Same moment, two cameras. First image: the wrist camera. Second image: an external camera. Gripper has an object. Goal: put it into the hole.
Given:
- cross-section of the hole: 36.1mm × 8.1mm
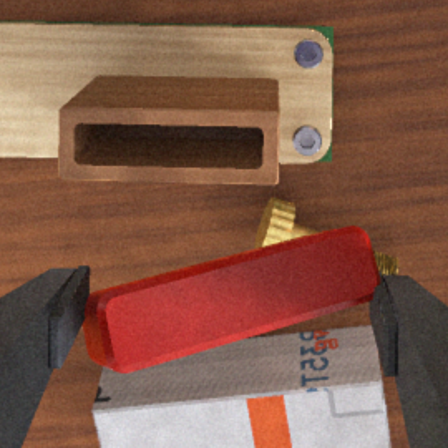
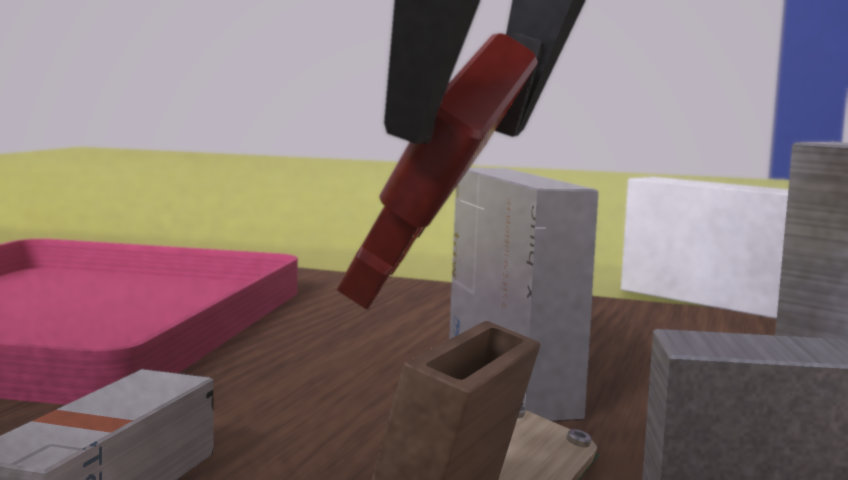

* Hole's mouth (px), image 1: (168, 146)
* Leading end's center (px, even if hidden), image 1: (177, 298)
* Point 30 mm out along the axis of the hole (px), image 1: (147, 189)
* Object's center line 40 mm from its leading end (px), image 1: (231, 296)
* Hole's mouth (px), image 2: (478, 351)
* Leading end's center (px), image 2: (382, 258)
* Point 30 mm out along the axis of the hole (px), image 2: (519, 212)
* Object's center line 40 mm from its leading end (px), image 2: (470, 111)
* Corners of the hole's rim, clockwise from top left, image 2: (423, 364), (492, 326), (525, 340), (461, 381)
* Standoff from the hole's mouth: 11.9 mm
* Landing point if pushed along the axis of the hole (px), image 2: (368, 311)
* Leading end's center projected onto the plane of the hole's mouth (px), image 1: (183, 274)
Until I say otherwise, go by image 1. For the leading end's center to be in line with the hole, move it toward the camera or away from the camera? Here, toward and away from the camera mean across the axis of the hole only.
Toward
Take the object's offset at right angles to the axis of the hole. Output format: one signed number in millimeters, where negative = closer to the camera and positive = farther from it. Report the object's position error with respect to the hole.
22.3
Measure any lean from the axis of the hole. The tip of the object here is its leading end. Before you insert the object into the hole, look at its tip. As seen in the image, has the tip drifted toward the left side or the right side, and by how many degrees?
The left side, 9 degrees
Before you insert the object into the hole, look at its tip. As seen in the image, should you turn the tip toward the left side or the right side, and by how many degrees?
The right side, 9 degrees
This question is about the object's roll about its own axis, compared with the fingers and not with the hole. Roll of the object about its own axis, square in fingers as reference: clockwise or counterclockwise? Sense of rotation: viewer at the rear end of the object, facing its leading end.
Counterclockwise
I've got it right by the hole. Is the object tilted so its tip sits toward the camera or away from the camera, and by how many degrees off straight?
Tip away from the camera, 26°
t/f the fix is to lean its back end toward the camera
false
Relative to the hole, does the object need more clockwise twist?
Yes.
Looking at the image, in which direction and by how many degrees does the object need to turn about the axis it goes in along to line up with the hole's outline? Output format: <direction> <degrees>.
clockwise 13
